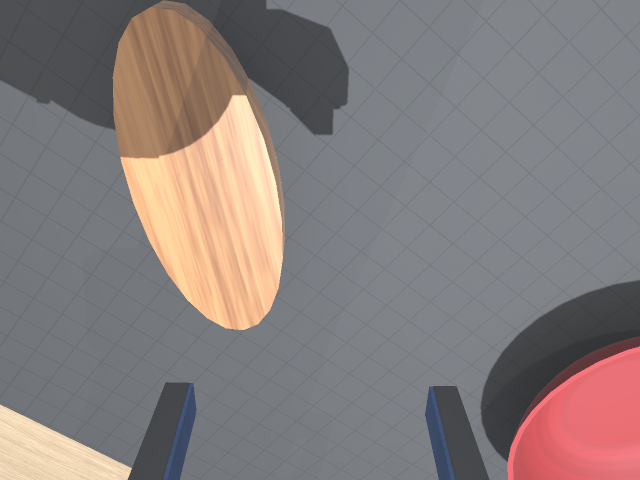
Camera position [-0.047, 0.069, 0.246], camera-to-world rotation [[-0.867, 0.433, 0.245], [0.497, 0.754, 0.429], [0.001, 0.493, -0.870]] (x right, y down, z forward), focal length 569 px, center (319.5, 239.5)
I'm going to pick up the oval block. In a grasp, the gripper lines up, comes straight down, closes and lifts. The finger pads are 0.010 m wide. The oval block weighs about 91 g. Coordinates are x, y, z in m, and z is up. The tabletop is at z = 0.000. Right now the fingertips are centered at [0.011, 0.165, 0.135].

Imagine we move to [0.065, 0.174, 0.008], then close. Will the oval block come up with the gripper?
Yes.

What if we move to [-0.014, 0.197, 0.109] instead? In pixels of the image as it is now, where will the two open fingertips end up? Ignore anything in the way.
[333, 373] and [526, 376]

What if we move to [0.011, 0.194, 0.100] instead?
[264, 376] and [445, 378]
